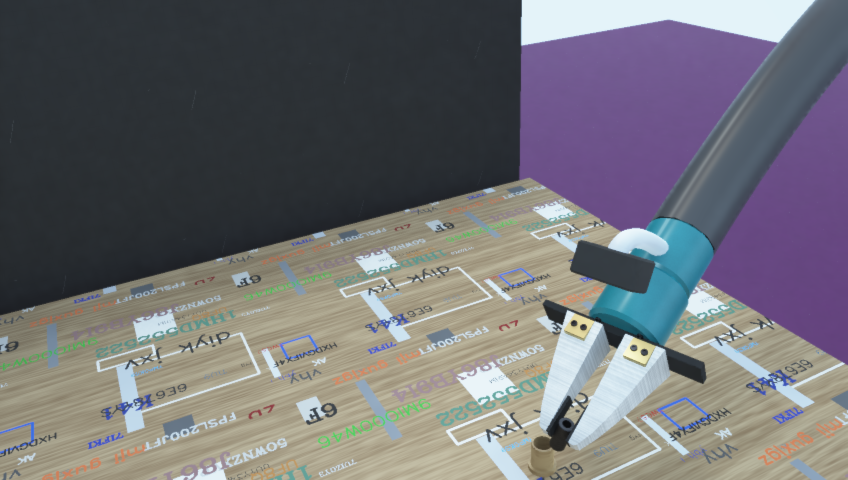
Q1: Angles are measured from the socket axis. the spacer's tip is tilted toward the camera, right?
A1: no
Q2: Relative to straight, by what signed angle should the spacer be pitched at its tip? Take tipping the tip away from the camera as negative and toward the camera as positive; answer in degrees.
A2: +9°
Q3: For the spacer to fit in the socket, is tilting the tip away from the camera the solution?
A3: No
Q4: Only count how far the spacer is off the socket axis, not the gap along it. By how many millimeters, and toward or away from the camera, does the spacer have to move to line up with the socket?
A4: 11 mm away from the camera.
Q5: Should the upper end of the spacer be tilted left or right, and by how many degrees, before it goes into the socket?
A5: Left, 14 degrees
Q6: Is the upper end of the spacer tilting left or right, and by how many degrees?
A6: Right, 14 degrees
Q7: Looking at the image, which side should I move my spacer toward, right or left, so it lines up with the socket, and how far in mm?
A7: Left, 10 mm
